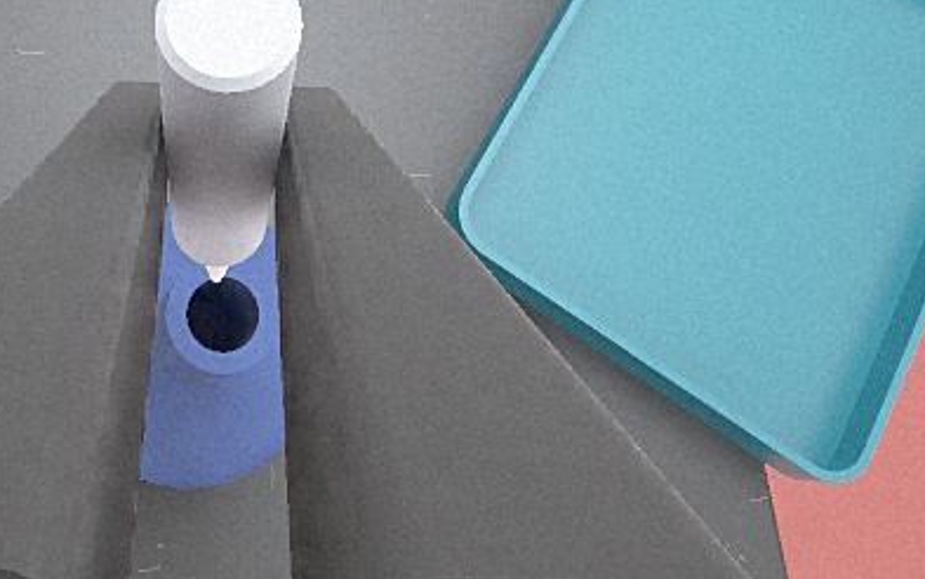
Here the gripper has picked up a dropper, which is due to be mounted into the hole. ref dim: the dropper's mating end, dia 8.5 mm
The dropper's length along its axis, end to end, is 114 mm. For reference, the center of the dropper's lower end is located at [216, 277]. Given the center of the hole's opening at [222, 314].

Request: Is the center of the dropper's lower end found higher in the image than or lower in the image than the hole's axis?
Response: higher

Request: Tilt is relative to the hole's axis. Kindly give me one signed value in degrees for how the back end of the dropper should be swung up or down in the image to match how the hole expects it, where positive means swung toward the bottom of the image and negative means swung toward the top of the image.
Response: +5°

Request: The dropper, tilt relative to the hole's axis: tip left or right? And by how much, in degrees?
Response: 6° right

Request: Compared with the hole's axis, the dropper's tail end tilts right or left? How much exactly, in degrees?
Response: 6° left

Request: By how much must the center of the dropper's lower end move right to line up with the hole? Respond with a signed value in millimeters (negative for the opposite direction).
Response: +1.9
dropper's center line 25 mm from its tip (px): [218, 242]
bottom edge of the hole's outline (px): [222, 352]
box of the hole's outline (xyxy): [186, 277, 258, 352]
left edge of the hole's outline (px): [186, 313]
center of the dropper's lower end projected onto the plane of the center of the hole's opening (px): [211, 281]
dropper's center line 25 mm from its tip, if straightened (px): [236, 256]
